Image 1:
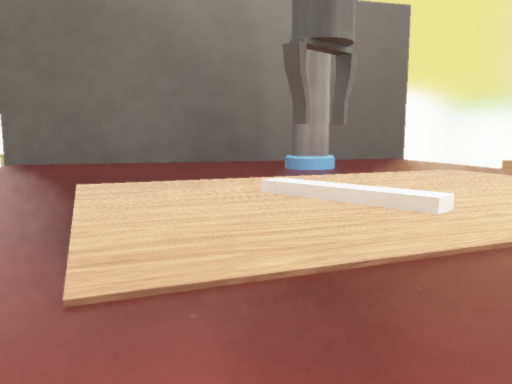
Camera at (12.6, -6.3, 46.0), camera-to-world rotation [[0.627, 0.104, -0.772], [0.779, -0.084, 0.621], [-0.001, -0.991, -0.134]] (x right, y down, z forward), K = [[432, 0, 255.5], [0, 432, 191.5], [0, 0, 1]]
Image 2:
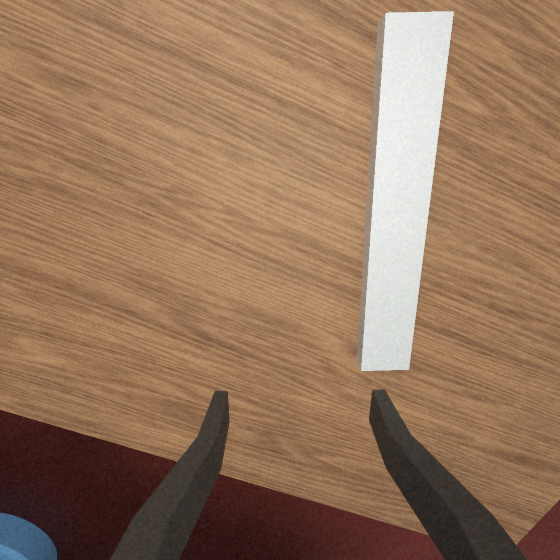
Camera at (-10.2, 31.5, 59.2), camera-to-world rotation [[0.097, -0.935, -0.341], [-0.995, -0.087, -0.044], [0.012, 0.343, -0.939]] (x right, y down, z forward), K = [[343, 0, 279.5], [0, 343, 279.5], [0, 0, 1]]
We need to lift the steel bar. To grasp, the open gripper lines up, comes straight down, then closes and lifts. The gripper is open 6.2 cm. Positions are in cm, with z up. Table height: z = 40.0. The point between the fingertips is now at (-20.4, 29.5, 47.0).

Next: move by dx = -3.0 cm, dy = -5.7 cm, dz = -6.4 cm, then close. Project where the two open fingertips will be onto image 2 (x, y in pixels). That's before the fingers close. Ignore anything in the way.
(328, 382) and (423, 381)

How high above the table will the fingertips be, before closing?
0.7 cm

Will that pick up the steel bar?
No.
